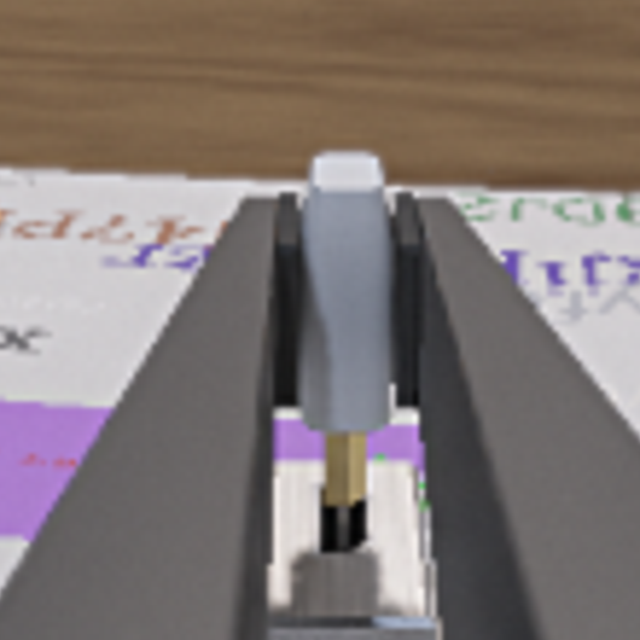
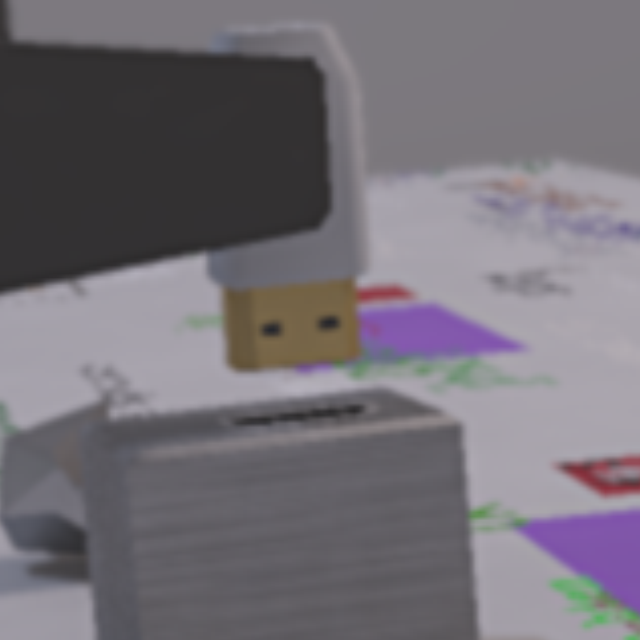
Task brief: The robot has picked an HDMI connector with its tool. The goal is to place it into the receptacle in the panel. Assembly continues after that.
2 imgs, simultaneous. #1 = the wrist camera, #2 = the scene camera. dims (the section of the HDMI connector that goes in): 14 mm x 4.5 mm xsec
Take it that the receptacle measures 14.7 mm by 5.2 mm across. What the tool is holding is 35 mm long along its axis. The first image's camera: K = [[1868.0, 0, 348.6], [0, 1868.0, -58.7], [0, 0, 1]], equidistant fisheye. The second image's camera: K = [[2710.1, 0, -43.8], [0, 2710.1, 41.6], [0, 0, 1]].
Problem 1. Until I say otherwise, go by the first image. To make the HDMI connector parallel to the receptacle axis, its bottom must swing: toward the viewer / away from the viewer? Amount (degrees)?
0 deg
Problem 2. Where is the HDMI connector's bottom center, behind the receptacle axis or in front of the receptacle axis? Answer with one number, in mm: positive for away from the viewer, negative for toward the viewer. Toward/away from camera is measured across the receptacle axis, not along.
-0.1
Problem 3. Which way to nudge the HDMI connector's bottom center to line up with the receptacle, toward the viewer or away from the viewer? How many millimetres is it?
Away, 0.1 mm
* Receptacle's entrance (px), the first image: (343, 519)
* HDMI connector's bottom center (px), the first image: (343, 476)
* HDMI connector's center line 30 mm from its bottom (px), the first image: (346, 218)
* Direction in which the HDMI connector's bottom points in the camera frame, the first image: [-0.01, 0.98, 0.20]
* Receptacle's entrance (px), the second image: (301, 416)
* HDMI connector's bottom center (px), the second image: (296, 364)
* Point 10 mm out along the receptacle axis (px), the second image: (294, 321)
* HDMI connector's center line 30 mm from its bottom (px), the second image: (274, 77)
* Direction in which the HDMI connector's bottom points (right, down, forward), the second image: [0.08, 1.00, 0.03]
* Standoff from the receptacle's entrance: 5.5 mm
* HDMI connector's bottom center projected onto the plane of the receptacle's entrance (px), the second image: (301, 416)
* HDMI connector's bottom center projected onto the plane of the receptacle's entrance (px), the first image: (343, 519)
